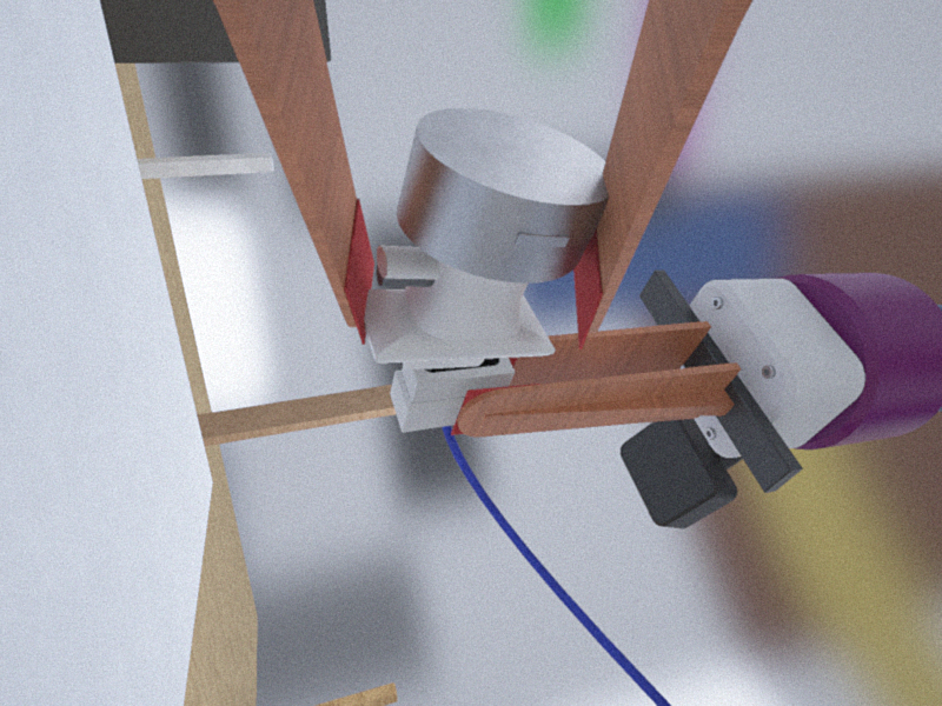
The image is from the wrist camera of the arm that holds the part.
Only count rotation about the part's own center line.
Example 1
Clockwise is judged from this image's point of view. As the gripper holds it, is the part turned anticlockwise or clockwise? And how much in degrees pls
Anticlockwise, 20.9°
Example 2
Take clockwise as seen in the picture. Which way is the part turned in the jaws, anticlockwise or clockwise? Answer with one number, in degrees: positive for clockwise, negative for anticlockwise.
-20.9
